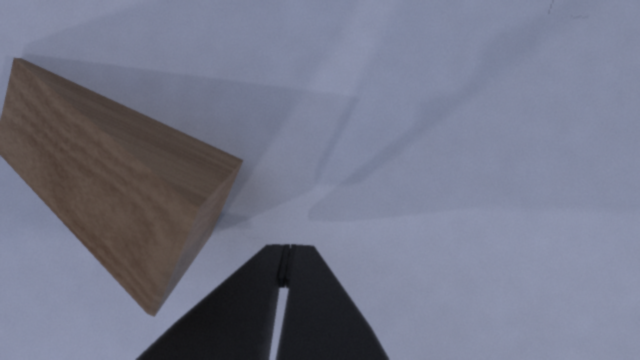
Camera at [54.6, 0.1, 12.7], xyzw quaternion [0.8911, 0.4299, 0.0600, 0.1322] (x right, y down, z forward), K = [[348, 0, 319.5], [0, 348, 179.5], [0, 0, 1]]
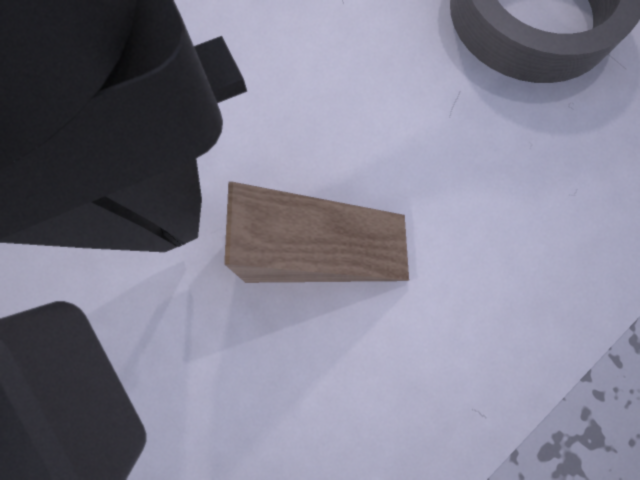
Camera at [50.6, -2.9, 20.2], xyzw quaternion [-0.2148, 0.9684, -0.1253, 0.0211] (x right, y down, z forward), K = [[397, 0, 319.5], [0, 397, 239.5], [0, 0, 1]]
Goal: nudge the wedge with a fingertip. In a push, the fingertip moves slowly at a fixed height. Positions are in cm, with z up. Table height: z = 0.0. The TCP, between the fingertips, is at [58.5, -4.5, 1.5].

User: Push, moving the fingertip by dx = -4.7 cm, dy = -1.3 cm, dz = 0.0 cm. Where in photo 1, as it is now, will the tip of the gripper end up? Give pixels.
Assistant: [170, 171]

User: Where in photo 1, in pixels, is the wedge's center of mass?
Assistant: [131, 180]

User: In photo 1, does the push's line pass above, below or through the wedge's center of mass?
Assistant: Above it

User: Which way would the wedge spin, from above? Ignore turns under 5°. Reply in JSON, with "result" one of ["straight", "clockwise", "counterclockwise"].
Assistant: {"result": "counterclockwise"}

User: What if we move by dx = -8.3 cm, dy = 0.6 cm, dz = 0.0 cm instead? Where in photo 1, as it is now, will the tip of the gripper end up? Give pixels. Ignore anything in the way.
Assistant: [128, 42]
